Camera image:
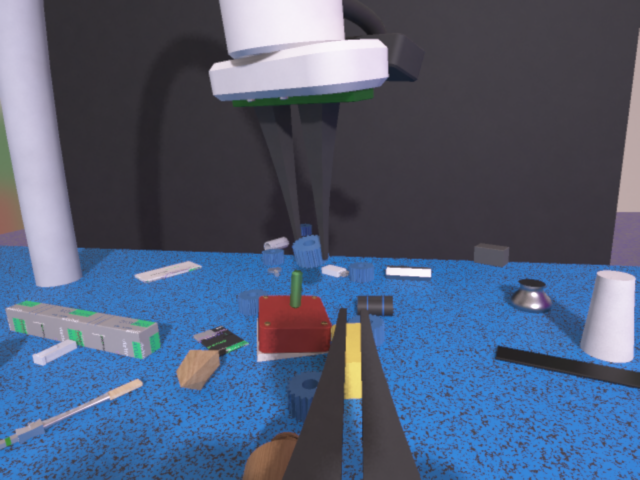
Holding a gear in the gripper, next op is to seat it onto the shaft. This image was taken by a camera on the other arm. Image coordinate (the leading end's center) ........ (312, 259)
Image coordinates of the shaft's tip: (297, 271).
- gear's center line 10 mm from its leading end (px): (310, 248)
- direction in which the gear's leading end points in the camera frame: [0.17, 0.88, 0.44]
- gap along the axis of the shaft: 0.7 cm
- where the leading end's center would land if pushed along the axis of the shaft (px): (312, 267)
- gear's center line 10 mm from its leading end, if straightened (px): (313, 246)

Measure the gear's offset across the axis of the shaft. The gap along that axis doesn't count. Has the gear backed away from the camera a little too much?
Yes

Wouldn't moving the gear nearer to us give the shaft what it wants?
Yes

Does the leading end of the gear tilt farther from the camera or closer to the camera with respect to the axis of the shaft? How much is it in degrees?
farther, 15°

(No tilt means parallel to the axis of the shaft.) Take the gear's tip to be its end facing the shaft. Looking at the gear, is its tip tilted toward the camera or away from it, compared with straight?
away

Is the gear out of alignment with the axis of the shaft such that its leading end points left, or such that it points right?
right

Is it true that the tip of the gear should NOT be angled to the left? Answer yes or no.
no
